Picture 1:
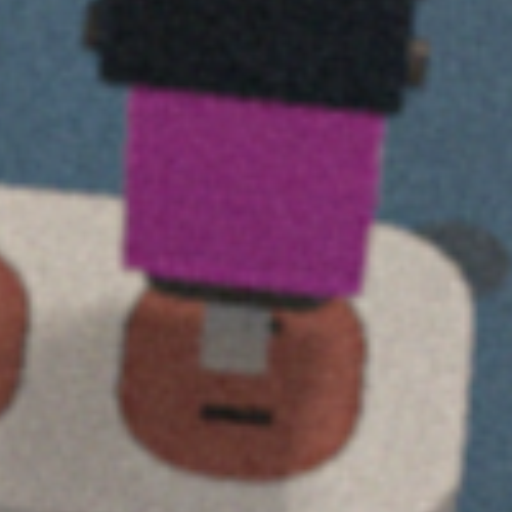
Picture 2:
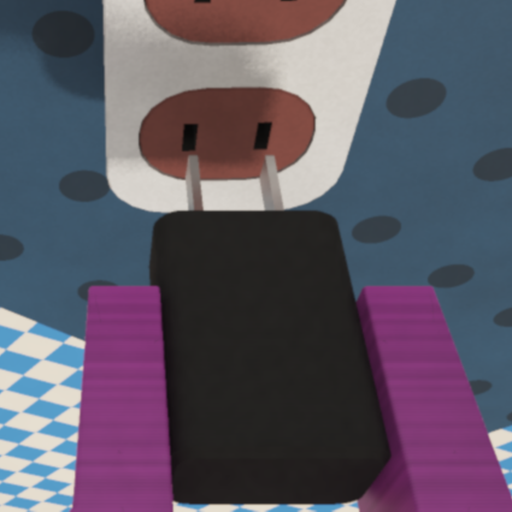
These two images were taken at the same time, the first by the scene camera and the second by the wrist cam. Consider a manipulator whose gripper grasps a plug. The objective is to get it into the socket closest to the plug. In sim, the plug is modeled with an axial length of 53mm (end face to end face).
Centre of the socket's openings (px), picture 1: (242, 368)
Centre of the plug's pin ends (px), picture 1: (240, 322)
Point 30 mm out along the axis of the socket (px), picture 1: (261, 155)
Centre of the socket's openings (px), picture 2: (226, 136)
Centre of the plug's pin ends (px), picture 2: (228, 165)
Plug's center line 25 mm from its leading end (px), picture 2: (246, 293)
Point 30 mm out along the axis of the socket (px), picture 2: (246, 284)
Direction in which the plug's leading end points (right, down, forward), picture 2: [0.00, -0.77, 0.64]
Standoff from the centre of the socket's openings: 7 mm
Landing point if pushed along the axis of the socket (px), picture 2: (224, 134)
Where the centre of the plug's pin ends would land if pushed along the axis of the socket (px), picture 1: (235, 370)
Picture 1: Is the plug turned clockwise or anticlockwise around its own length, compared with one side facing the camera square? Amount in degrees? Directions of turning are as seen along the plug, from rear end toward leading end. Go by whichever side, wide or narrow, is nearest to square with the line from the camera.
2.7° clockwise
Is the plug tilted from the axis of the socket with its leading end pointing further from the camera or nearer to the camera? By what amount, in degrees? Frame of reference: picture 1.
0.0°
